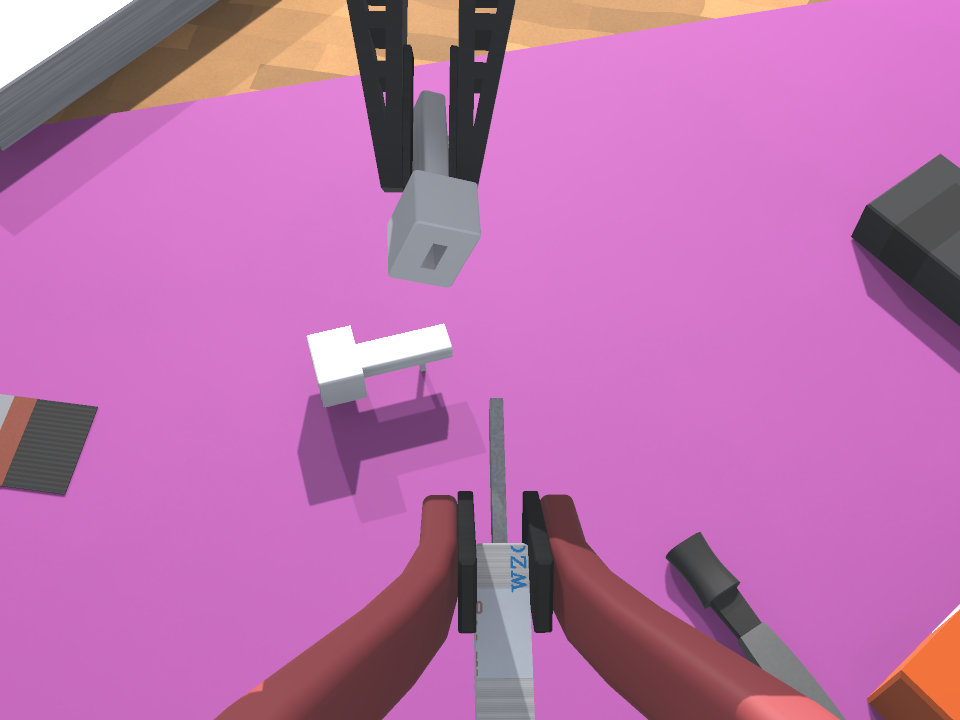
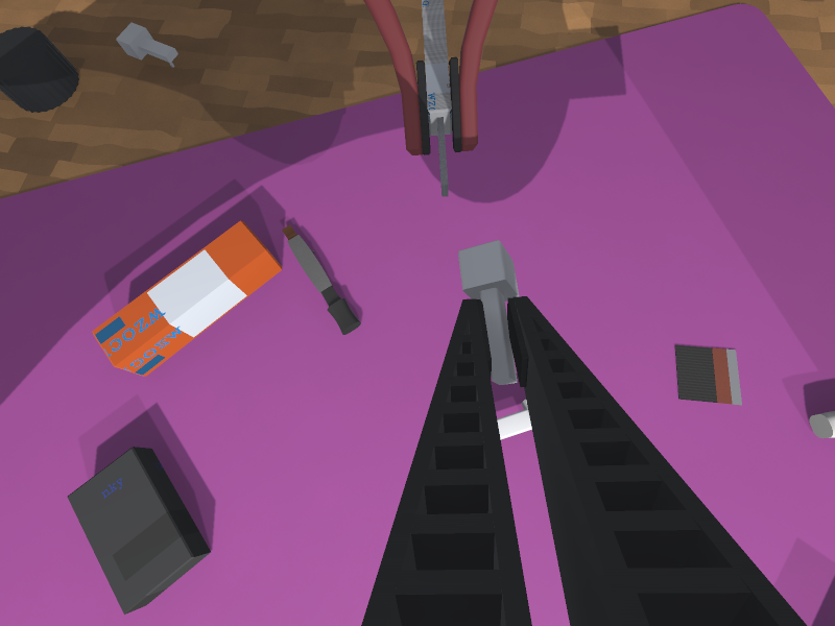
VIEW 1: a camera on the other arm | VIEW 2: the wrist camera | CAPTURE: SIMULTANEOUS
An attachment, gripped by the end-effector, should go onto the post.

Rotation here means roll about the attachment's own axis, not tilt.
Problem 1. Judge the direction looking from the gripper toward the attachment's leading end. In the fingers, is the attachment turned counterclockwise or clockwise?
counterclockwise
